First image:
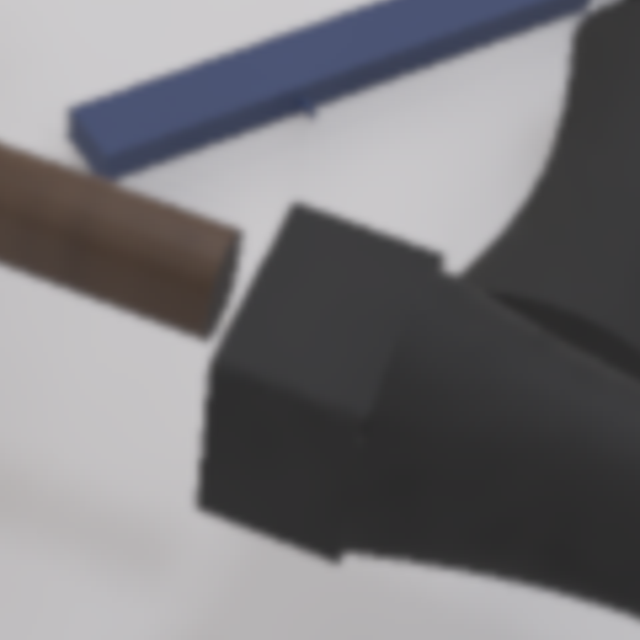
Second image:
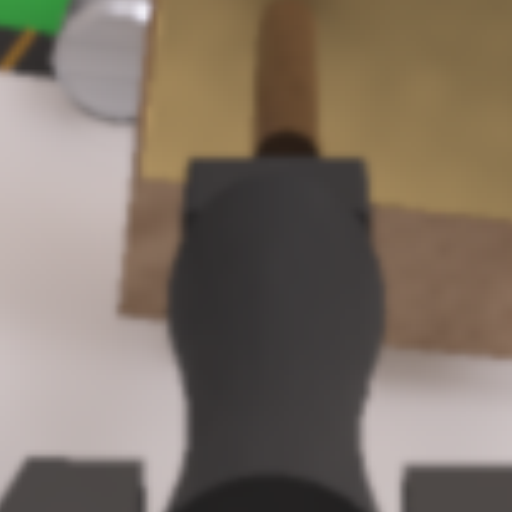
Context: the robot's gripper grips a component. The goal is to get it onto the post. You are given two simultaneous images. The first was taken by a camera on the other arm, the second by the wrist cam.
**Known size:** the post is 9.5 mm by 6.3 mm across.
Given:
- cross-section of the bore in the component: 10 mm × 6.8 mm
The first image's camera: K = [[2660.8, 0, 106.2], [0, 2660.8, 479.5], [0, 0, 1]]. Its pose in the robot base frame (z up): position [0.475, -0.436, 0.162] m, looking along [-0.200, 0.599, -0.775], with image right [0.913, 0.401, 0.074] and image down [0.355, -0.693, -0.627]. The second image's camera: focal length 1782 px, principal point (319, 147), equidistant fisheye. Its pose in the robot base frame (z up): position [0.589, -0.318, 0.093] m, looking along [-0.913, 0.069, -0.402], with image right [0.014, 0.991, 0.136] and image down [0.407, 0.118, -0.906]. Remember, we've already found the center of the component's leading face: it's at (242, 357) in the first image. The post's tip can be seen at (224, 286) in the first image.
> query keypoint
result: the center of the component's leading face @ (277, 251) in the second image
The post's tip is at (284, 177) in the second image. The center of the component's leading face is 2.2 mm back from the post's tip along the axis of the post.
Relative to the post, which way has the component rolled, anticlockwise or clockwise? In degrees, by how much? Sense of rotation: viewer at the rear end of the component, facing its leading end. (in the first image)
anticlockwise, 7.3°
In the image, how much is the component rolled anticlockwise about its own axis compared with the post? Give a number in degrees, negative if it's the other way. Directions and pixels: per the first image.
7.3
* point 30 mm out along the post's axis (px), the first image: (627, 435)
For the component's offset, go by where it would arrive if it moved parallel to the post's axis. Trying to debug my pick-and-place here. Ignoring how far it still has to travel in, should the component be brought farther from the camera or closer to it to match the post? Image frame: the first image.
Closer
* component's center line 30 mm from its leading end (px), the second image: (274, 428)
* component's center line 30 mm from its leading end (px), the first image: (636, 504)
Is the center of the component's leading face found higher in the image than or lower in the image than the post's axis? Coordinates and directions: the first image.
lower
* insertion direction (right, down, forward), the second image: [-0.01, -0.41, 0.91]
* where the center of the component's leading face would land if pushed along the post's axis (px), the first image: (215, 347)
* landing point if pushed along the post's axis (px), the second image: (277, 241)
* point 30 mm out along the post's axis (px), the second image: (283, 342)
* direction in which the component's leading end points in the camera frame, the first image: [-0.91, -0.35, 0.20]
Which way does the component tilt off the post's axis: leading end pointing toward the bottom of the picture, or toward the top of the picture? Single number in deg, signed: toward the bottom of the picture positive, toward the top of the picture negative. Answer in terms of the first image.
0.1
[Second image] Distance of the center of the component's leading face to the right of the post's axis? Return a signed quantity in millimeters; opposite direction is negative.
-0.6
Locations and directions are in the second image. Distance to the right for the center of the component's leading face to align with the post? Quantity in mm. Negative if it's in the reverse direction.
0.6
